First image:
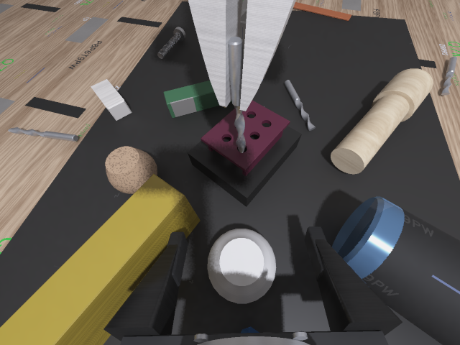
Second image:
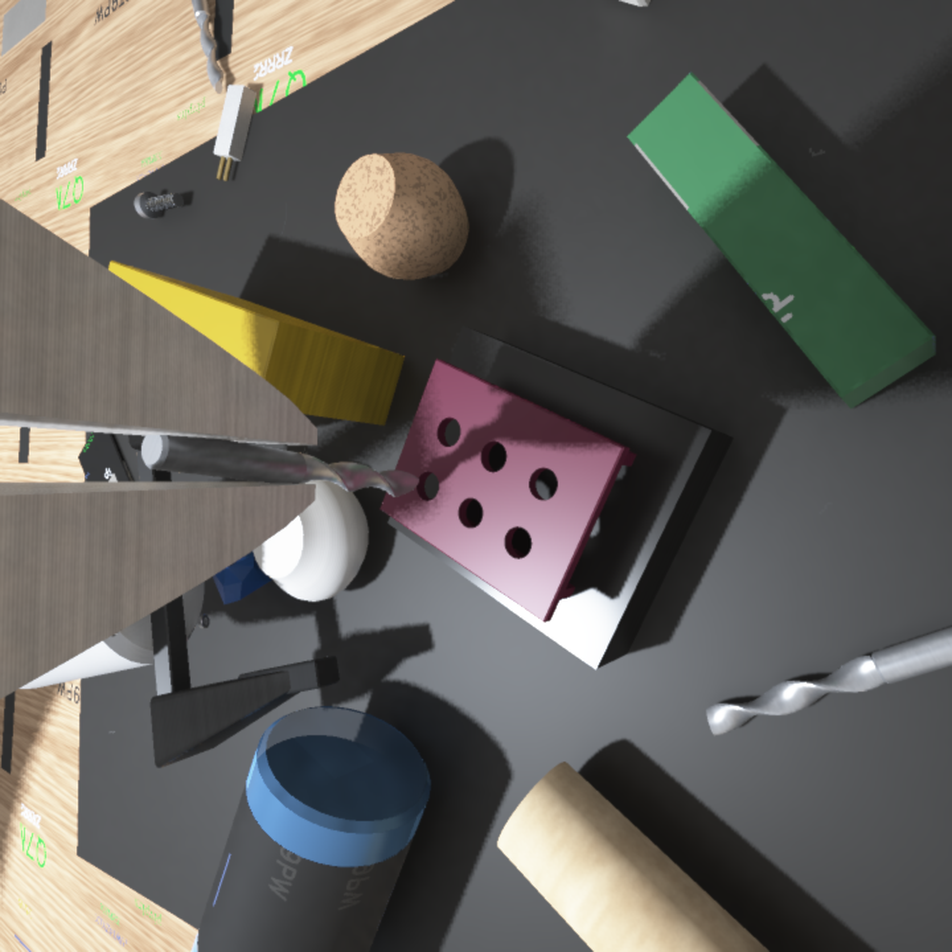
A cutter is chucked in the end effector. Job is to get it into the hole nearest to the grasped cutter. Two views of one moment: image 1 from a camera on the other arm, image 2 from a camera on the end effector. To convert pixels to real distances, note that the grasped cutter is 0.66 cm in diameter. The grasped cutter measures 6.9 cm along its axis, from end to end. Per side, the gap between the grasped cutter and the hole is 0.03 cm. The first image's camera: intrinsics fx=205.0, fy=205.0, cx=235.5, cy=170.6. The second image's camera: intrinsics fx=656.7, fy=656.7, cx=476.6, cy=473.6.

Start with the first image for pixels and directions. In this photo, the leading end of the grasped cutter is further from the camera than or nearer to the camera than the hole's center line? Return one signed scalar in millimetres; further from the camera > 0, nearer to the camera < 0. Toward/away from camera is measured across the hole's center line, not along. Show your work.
The first image: leading end at (241, 149), hole at (242, 148)
The second image: leading end at (409, 485), hole at (427, 486)
Let g be the gap along the axis, d the offset away from the first image's camera, and s the offset to the right in the first image
s ≈ -0.9 mm
In the first image it looks -1.0 mm out along the axis: 0.58 g + 0.82 d = -1.0
In the second image it looks 4.6 mm out along the axis: 0.63 g - 0.75 d - 0.19 s = 4.6
Solving: g = 3.0 mm, d = -3.4 mm
Answer: -3.4

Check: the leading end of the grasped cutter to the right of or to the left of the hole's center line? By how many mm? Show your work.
Leading end at (241, 149), hole at (242, 148)
Gap along the axis ≈ 3.0 mm
Pushed straight in, it lands at (241, 152)
Its miss has a component of 1.2 px to the left
Scale that way ≈ 1.42 px/mm
Offset = 1.2 / 1.42 = 0.8 mm
Answer: left, 0.8 mm

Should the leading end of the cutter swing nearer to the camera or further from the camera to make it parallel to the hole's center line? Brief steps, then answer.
Leading end at (241, 149)
50 mm back along its center line: (237, 82)
If it were straight, that would be at (241, 89)
The difference has a component of 7.0 px further from the camera
At about 1.4 px/mm, that's 7.0 / 1.4 = 5.0 mm
Its rear end leans asin(5.0 / 50) = 6° that way, so its leading end points nearer to the camera
Answer: further

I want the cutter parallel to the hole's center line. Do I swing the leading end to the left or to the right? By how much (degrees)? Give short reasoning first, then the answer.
Leading end at (241, 149)
50 mm back along its center line: (237, 82)
If it were straight, that would be at (241, 89)
The difference has a component of 4.3 px to the left
At about 2.08 px/mm, that's 4.3 / 2.08 = 2.1 mm
Its rear end leans asin(2.1 / 50) = 2° that way, so its leading end points to the right
Answer: left, 2 degrees

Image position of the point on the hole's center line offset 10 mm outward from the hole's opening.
(242, 139)

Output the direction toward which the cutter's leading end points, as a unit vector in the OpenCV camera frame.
[0.06, 0.57, 0.82]

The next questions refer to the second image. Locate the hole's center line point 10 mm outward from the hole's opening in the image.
(400, 485)

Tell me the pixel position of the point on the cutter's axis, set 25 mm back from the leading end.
(341, 475)

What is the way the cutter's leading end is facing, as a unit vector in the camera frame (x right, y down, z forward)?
[0.50, 0.10, 0.86]

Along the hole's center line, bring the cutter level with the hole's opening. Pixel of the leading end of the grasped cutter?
(417, 485)
